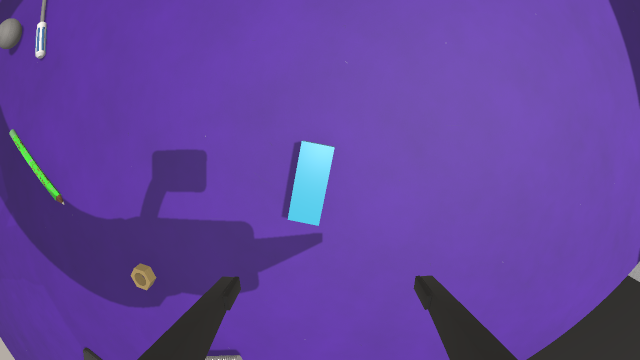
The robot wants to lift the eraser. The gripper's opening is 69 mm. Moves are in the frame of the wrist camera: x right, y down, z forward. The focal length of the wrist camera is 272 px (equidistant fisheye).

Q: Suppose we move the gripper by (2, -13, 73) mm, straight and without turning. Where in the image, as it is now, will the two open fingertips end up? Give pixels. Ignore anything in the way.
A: (273, 223) and (380, 223)

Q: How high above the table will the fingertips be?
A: 10 mm

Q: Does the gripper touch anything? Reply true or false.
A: false

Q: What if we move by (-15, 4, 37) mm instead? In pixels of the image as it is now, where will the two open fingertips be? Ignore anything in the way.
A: (232, 264) and (362, 266)

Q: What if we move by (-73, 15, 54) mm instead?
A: (162, 263) and (259, 272)

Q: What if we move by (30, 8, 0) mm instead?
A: (316, 304) and (475, 291)

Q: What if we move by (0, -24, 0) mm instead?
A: (237, 223) and (418, 222)
